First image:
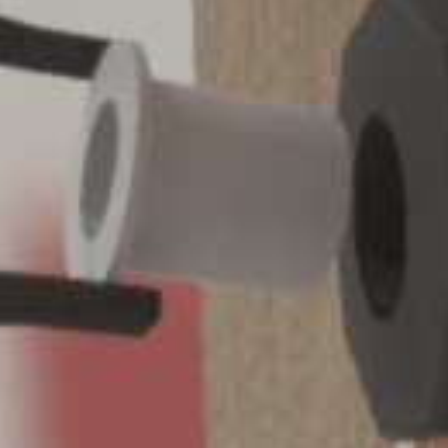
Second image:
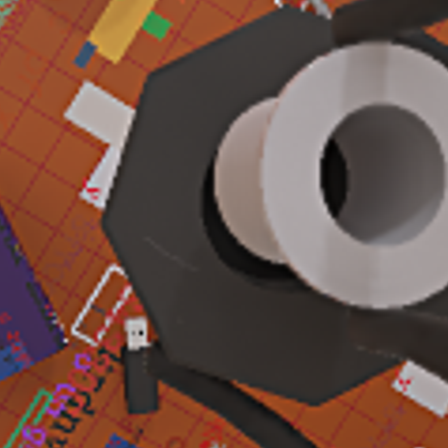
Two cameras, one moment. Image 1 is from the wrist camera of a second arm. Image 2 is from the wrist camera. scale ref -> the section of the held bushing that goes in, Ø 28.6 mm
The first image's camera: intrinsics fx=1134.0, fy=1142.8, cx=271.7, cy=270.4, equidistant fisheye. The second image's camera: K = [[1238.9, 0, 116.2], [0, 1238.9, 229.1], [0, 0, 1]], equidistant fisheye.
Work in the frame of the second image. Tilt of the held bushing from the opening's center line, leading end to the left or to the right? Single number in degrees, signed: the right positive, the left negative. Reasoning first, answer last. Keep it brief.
Leading end at (293, 180)
30 mm back along its center line: (372, 175)
If it were straight, that would be at (318, 182)
The difference has a component of 55.8 px to the right
At about 6.7 px/mm, that's 55.8 / 6.7 = 8.3 mm
Its tail end leans asin(8.3 / 30) = 16° that way, so its leading end points to the left
Answer: -16

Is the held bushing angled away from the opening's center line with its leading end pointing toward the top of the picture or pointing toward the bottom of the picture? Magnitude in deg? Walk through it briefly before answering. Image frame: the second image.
Leading end at (293, 180)
30 mm back along its center line: (372, 175)
If it were straight, that would be at (318, 182)
The difference has a component of 6.5 px toward the top of the picture
At about 6.82 px/mm, that's 6.5 / 6.82 = 1.0 mm
Its tail end leans asin(1.0 / 30) = 2° that way, so its leading end points toward the bottom of the picture
Answer: Down, 2°

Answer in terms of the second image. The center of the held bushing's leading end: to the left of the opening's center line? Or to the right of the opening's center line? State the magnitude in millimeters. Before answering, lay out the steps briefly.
Leading end at (293, 180), opening at (291, 202)
Gap along the axis ≈ 10.0 mm
Pushed straight in, it lands at (286, 179)
Its miss has a component of 5.2 px to the left
Scale that way ≈ 5.57 px/mm
Offset = 5.2 / 5.57 = 0.9 mm
Answer: Left, 0.9 mm

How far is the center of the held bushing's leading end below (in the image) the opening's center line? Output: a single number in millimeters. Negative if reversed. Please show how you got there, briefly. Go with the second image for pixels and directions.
Leading end at (293, 180), opening at (291, 202)
Gap along the axis ≈ 10.0 mm
Pushed straight in, it lands at (286, 179)
Its miss has a component of 22.8 px toward the top of the picture
Scale that way ≈ 5.62 px/mm
Offset = 22.8 / 5.62 = 4.1 mm
Answer: -4.1
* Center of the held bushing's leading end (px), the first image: (309, 201)
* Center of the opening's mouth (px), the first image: (377, 218)
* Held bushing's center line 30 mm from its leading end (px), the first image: (123, 173)
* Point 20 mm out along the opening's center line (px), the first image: (249, 223)
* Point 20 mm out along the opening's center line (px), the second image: (306, 205)
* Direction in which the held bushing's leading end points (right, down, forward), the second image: [-0.26, -0.02, 0.97]
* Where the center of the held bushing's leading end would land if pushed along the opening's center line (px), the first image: (371, 199)
